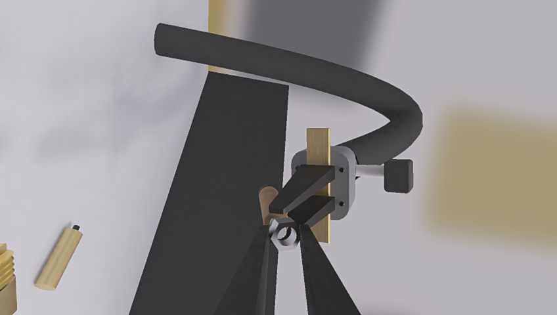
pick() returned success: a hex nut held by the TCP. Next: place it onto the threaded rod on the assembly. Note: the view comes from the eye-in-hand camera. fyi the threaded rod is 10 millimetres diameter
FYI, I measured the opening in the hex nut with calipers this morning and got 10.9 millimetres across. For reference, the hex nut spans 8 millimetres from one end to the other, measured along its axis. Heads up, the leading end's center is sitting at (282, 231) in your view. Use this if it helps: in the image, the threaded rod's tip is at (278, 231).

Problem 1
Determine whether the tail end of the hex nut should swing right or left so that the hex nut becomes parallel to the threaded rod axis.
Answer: Left
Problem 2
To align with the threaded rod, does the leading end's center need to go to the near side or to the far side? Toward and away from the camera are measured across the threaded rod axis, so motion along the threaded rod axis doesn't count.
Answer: Far side
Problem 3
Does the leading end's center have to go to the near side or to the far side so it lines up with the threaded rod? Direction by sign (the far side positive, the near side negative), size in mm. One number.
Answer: 7.8
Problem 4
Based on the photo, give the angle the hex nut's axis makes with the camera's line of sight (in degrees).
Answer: 26 degrees
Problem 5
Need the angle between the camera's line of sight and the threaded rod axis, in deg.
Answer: 22 degrees
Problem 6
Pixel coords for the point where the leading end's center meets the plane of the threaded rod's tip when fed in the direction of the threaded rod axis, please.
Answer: (278, 219)
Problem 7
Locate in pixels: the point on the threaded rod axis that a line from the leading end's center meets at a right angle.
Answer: (282, 244)
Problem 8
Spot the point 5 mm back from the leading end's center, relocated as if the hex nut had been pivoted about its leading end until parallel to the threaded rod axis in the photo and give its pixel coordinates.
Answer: (283, 234)
